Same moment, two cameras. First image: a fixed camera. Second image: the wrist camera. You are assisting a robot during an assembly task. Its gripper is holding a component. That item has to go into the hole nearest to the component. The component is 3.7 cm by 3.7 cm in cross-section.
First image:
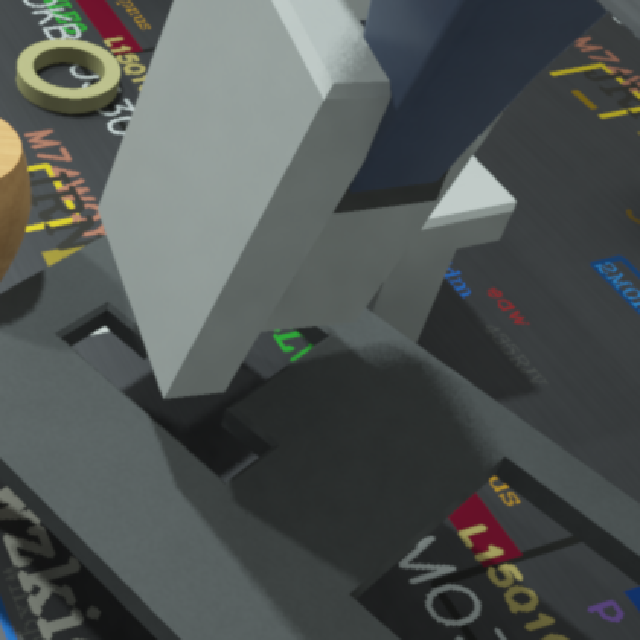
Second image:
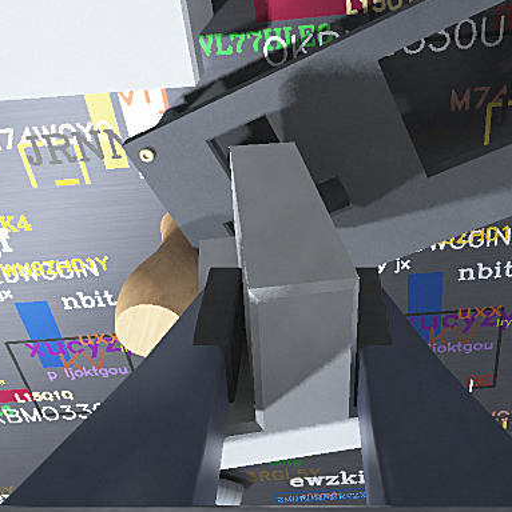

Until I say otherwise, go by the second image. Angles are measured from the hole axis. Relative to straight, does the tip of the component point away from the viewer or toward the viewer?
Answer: away

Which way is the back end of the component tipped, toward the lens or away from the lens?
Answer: Toward the lens

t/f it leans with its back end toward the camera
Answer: true

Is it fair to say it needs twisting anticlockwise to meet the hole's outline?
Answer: Yes

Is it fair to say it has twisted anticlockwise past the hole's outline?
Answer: No

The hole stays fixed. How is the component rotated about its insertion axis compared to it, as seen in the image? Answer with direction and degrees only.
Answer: clockwise 26 degrees

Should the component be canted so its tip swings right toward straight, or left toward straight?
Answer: Right
